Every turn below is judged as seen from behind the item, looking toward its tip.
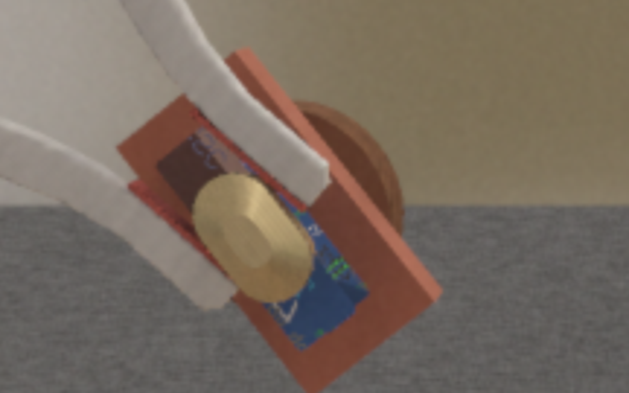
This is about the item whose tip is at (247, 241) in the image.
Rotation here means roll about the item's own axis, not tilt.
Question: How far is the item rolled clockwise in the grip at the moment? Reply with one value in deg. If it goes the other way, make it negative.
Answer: -11

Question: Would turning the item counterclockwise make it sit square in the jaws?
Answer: No
